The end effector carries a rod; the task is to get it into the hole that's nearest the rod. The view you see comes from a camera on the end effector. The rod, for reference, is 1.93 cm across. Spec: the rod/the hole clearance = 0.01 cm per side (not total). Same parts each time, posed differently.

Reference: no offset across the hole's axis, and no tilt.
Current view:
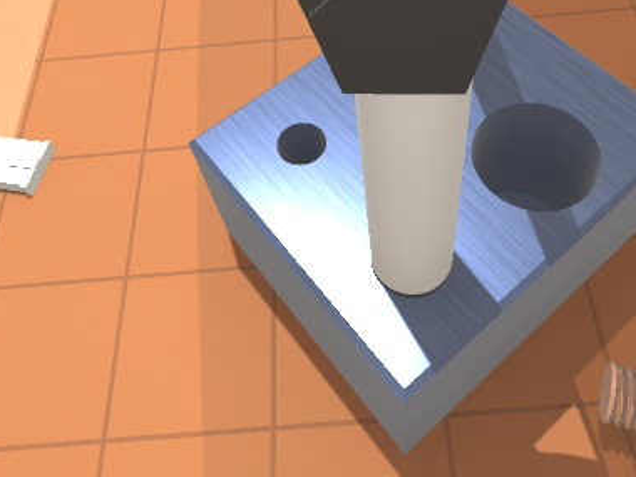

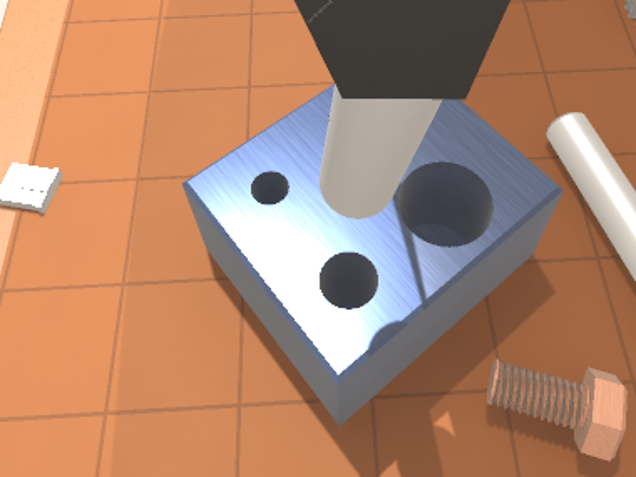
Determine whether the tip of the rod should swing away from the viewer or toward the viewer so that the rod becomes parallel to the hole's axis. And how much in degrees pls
toward, 12°
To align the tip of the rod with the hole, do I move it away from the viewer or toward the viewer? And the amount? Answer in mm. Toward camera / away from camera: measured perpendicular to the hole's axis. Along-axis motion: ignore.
away, 0.4 mm
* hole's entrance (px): (348, 279)

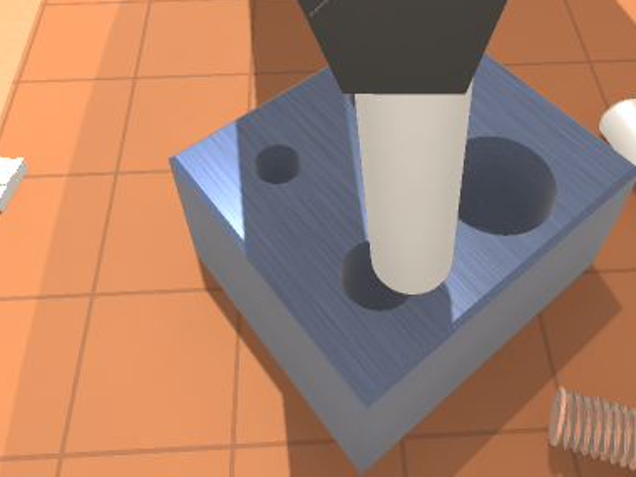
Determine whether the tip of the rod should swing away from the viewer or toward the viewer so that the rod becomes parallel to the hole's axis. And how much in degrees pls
toward, 5°
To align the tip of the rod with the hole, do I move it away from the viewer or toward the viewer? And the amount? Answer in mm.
away, 0.7 mm
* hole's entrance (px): (378, 274)

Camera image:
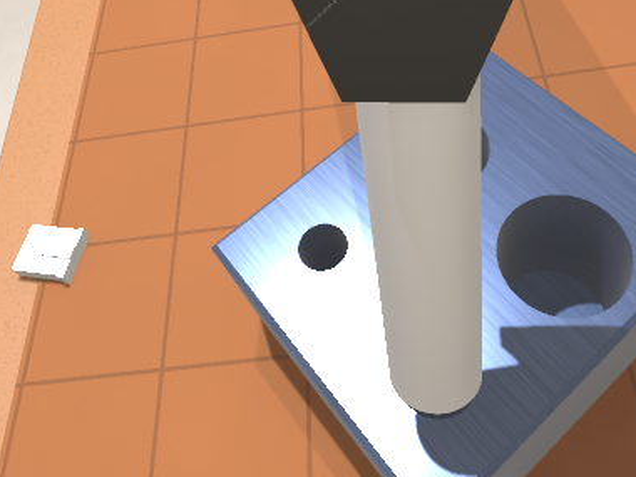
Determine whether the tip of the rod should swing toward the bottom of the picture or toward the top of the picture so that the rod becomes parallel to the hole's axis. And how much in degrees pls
up, 18°
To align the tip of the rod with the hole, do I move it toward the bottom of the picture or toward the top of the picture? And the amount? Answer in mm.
up, 5.2 mm
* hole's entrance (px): (437, 374)

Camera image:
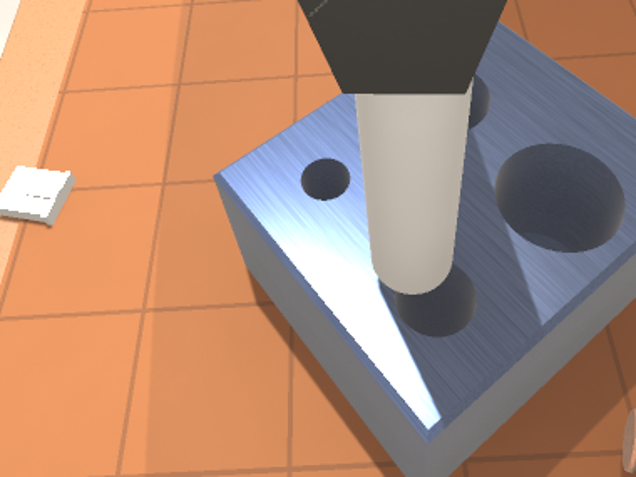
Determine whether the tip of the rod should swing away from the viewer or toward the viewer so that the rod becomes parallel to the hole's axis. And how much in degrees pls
toward, 3°
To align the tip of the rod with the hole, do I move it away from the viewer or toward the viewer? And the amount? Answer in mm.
toward, 6.4 mm
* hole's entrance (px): (435, 296)

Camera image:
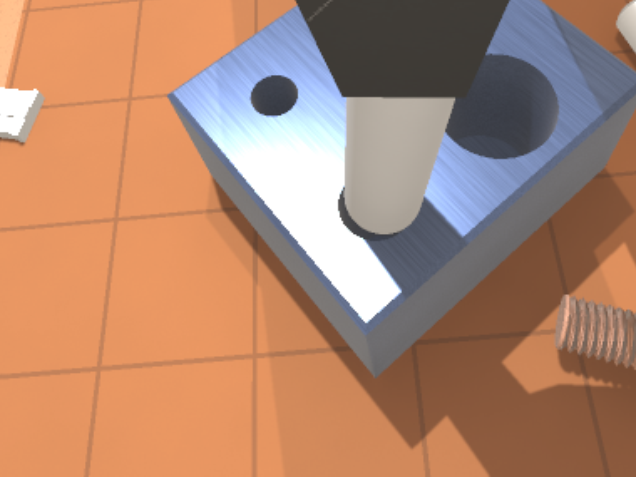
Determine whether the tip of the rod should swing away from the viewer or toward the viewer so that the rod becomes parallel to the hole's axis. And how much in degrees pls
toward, 5°
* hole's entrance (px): (375, 204)

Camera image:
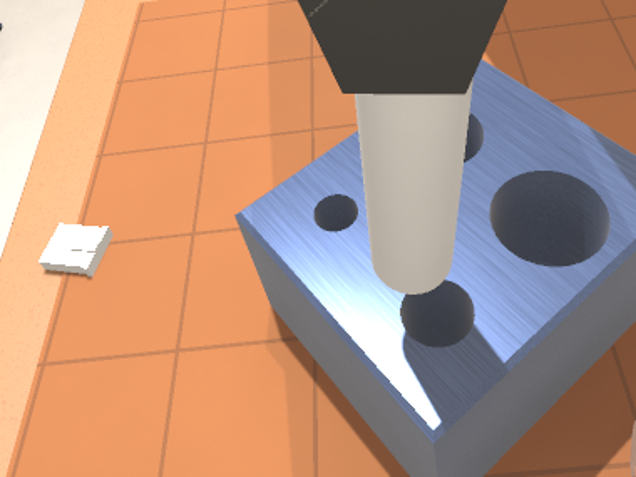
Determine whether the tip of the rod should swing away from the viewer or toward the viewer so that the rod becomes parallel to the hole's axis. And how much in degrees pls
toward, 9°
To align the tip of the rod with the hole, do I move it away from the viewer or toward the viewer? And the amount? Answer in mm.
toward, 0.5 mm
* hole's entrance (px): (437, 311)

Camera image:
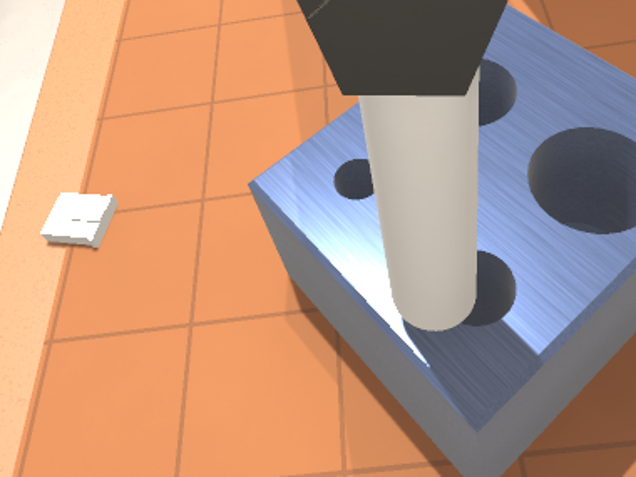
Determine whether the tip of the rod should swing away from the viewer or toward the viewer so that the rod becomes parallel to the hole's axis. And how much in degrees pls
away, 1°
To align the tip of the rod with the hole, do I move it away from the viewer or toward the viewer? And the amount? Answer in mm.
away, 4.2 mm
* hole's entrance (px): (474, 286)
